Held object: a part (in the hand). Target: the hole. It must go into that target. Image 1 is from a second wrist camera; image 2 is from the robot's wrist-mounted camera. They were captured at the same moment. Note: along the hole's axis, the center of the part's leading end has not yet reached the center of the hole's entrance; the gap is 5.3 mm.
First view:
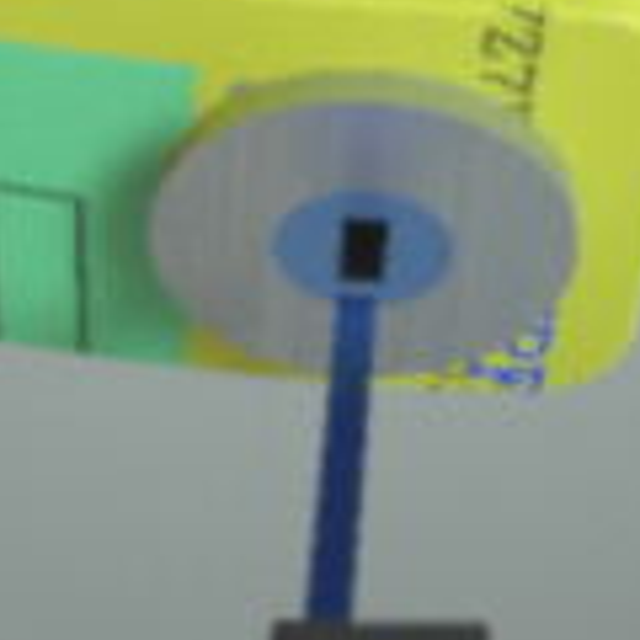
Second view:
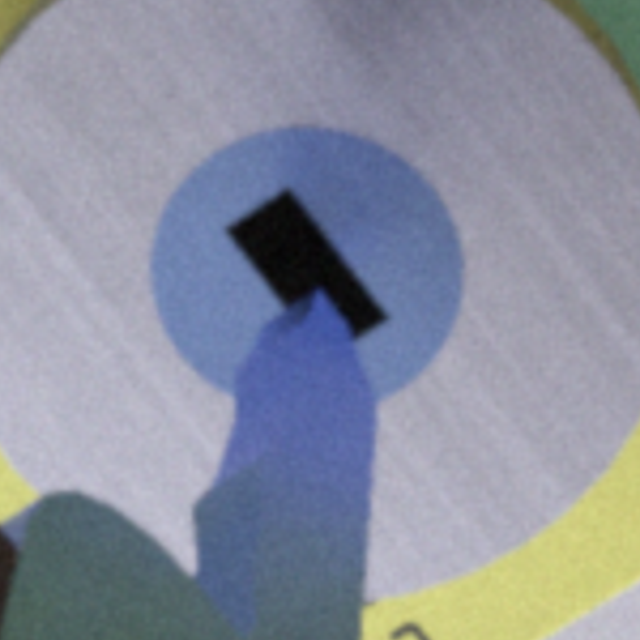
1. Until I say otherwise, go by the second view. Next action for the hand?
It's lined up and straight, so push it straight in.
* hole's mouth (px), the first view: (363, 250)
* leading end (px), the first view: (356, 304)
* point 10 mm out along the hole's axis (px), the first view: (354, 354)
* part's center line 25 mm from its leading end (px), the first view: (328, 601)
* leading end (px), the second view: (304, 326)
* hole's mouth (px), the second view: (307, 273)
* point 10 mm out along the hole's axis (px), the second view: (294, 379)
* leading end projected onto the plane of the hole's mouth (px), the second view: (311, 271)
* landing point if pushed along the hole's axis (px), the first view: (360, 250)

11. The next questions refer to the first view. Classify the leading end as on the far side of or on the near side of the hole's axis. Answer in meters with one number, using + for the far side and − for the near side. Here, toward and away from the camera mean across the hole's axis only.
0.0000
